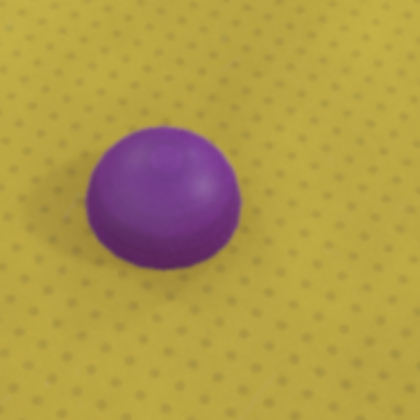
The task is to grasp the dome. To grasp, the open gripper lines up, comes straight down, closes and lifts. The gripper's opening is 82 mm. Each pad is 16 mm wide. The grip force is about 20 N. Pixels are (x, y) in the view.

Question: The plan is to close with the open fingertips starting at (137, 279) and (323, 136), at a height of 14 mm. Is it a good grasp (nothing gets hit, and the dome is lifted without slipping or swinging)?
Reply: No.
